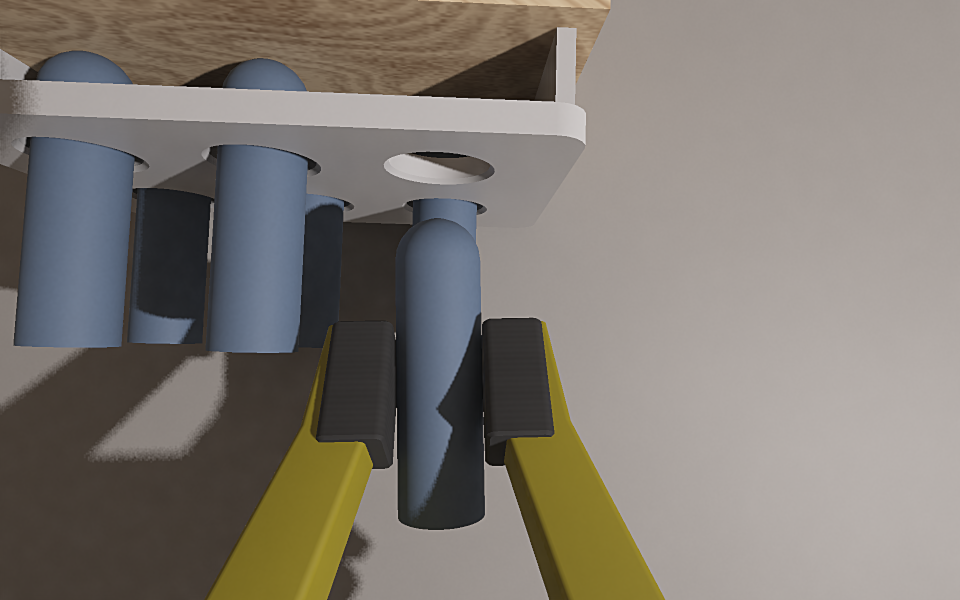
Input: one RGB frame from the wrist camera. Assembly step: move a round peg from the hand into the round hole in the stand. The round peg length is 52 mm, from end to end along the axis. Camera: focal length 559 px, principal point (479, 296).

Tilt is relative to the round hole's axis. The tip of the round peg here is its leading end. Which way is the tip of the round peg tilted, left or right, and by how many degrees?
Left, 3 degrees

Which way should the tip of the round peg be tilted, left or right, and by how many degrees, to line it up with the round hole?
Right, 3 degrees

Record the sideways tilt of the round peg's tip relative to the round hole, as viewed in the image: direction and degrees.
Left, 3°
